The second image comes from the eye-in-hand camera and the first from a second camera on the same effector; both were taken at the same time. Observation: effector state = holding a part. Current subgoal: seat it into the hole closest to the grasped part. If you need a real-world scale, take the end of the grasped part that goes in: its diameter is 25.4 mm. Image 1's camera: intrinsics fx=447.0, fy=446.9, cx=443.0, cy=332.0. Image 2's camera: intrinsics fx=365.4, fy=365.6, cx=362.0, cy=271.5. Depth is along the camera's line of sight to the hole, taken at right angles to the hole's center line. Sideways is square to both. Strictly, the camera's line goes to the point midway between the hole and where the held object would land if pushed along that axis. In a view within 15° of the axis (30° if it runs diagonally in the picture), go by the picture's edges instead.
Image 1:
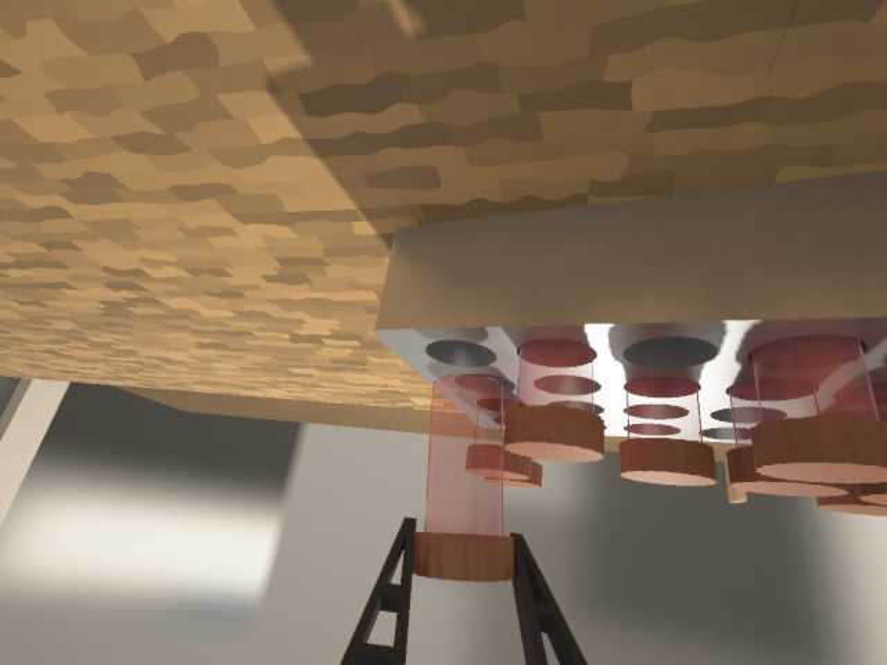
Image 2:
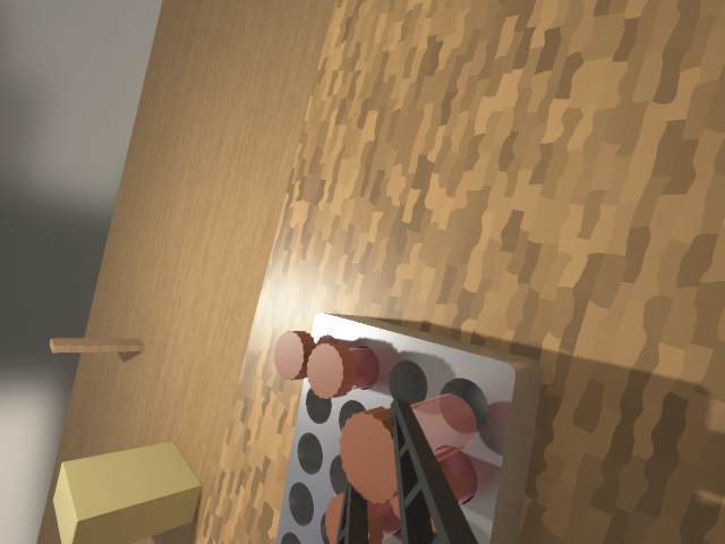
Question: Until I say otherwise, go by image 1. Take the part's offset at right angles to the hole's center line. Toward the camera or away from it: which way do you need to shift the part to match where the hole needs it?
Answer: Away

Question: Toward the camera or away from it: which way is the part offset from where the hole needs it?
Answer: Toward

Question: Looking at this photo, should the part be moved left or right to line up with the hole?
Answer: It should be moved left.

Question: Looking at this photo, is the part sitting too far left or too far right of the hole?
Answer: It's sitting too far right.

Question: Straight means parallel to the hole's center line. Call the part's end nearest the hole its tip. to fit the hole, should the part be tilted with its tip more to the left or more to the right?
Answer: right
